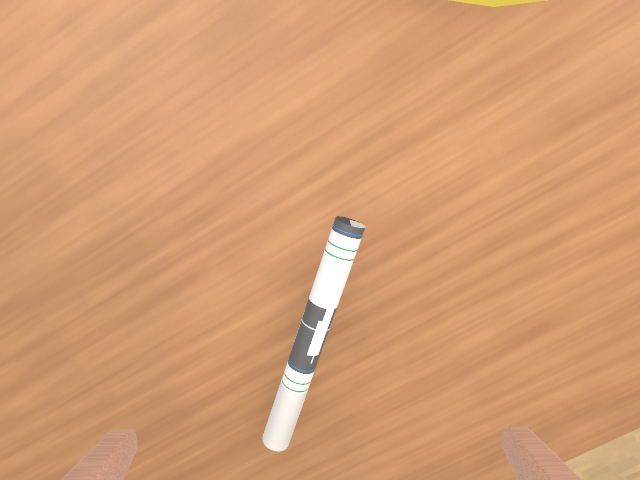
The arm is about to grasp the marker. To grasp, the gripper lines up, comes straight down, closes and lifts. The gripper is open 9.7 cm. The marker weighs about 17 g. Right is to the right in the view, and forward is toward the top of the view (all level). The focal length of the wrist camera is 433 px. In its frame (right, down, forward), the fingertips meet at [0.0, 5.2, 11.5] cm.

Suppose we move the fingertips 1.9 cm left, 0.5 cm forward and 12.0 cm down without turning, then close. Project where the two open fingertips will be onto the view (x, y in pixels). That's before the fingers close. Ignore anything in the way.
[190, 266] and [374, 265]

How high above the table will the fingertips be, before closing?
0.6 cm

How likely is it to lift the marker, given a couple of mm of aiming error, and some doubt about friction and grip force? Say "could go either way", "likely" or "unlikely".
likely
